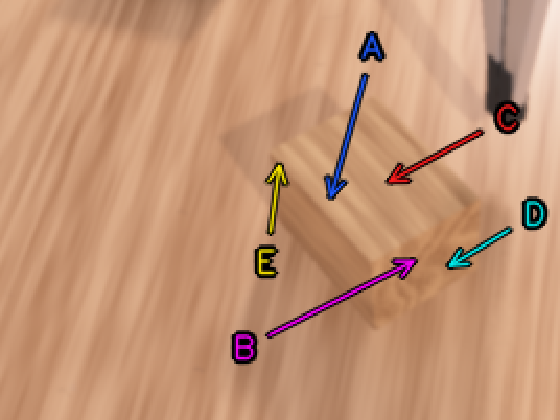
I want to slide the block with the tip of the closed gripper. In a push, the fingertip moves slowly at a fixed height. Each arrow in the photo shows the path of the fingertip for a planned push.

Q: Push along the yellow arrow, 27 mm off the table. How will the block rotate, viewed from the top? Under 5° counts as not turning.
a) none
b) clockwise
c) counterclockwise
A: b
